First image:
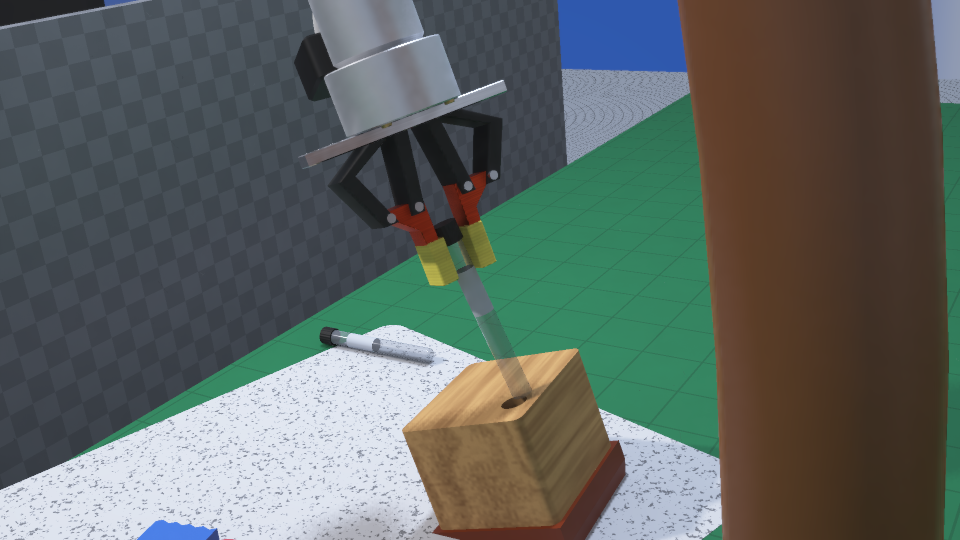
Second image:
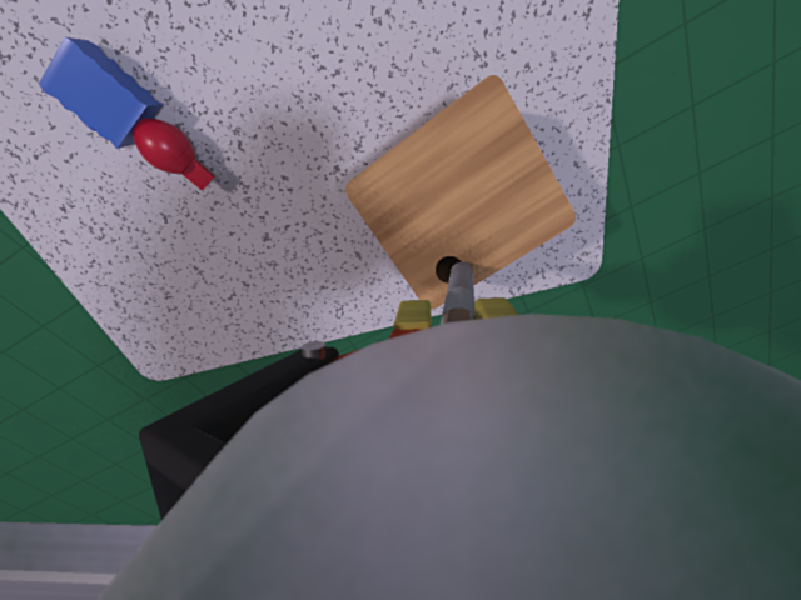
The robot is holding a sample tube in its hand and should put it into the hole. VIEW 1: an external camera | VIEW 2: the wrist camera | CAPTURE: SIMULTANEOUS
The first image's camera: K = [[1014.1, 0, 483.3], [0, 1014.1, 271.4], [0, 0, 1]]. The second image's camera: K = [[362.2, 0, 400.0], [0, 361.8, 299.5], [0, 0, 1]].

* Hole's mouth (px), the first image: [514, 402]
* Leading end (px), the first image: [522, 394]
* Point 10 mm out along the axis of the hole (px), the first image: [507, 384]
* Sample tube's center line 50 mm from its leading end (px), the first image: [482, 308]
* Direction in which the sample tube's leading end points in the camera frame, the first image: [0.41, 0.88, 0.24]
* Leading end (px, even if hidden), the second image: [461, 272]
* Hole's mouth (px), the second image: [449, 269]
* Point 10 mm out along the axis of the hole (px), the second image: [450, 275]
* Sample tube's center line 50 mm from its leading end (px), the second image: [459, 303]
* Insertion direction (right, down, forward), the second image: [0.09, -0.31, 0.95]
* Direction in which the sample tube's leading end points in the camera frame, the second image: [0.17, -0.28, 0.94]
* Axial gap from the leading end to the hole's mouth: 1.9 mm
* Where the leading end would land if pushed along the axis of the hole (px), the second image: [461, 271]
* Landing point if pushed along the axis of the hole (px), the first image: [524, 397]
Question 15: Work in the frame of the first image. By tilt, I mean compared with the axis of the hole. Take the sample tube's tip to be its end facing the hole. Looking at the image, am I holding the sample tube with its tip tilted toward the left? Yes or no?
No
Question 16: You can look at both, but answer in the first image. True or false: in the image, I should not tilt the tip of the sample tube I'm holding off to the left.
False
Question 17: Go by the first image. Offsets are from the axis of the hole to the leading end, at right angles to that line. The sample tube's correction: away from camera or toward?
Toward the camera.
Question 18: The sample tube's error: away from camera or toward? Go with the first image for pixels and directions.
Away from the camera.
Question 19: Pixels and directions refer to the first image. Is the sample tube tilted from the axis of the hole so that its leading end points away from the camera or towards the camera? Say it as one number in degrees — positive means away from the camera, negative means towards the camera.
0
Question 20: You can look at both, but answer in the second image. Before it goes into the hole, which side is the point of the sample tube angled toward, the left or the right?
It's angled toward the right.
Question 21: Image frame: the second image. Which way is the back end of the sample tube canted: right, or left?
It's canted left.
